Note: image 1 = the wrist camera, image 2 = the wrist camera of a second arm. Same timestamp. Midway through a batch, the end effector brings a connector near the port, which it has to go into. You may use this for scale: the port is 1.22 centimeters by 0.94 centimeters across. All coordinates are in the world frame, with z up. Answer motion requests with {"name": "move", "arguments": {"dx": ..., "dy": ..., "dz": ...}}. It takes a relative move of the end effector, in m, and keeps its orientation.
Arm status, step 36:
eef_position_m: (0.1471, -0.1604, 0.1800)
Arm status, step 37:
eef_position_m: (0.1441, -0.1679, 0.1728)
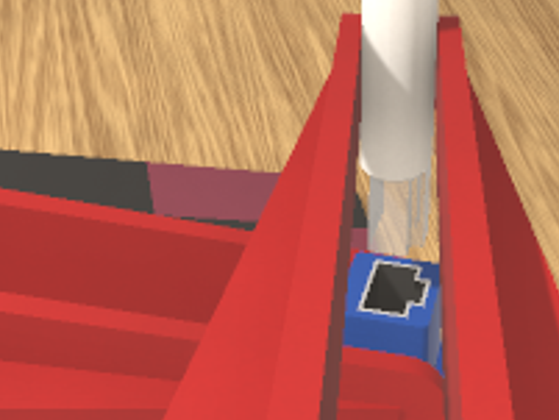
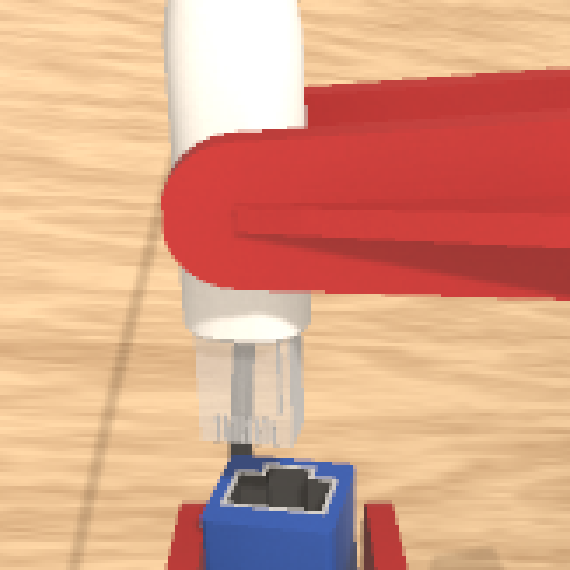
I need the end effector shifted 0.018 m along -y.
{"name": "move", "arguments": {"dx": 0.0000, "dy": -0.0180, "dz": 0.0000}}
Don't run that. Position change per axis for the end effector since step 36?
(-0.0030, -0.0075, -0.0072)
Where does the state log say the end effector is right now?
(0.1441, -0.1679, 0.1728)
